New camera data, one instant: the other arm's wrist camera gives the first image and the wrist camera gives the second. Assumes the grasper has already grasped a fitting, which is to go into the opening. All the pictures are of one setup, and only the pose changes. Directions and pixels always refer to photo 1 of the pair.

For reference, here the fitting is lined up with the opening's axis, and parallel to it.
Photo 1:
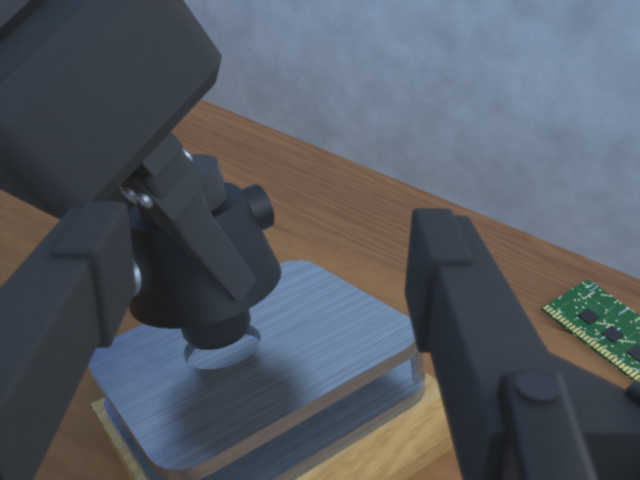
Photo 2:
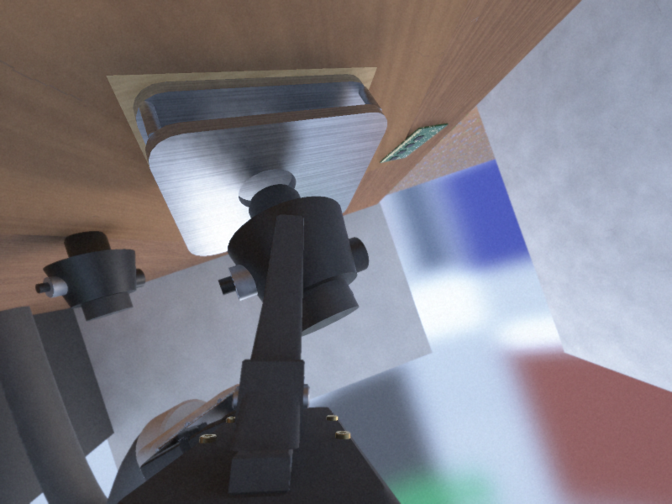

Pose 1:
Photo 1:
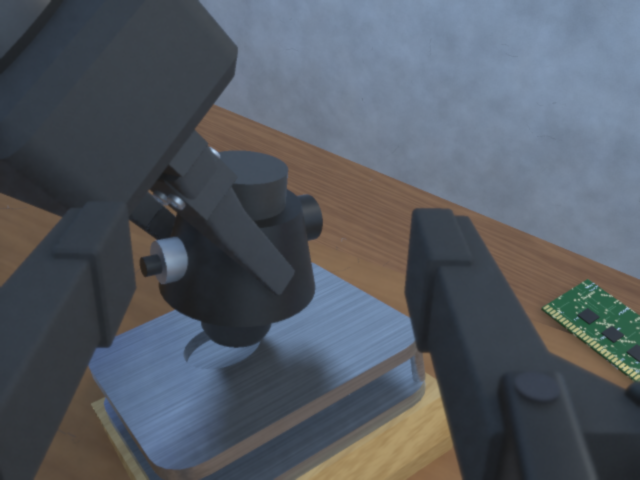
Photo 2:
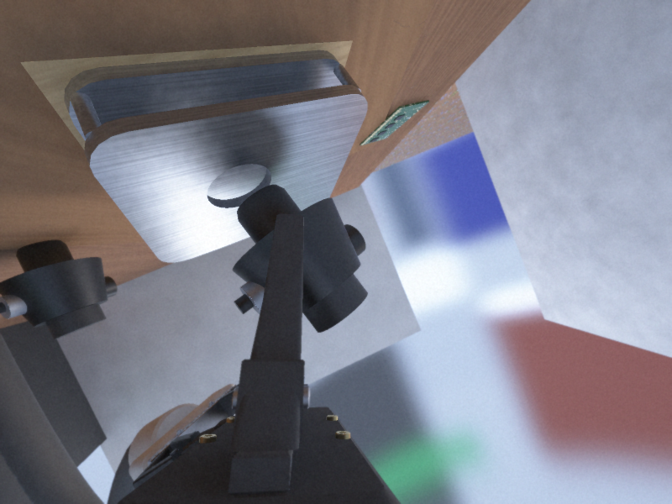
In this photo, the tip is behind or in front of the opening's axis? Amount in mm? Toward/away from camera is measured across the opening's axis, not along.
2.2 mm in front
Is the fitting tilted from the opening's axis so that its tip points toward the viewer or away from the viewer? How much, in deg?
5° away
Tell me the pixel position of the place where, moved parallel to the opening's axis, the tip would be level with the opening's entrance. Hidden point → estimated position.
(239, 342)
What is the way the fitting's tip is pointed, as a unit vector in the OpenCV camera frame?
[-0.09, 0.88, 0.46]

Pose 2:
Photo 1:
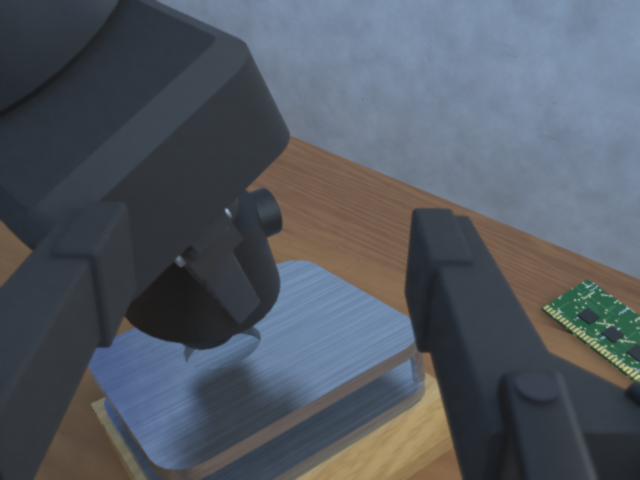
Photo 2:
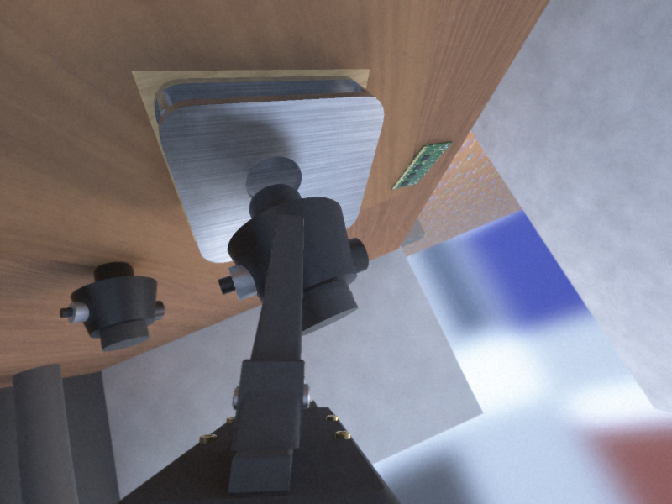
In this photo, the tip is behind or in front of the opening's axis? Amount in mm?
2.6 mm in front
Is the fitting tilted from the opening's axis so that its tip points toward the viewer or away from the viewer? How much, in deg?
15° away
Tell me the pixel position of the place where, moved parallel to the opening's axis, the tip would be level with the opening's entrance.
(212, 351)
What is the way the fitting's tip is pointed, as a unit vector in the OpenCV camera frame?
[-0.02, 0.79, 0.61]
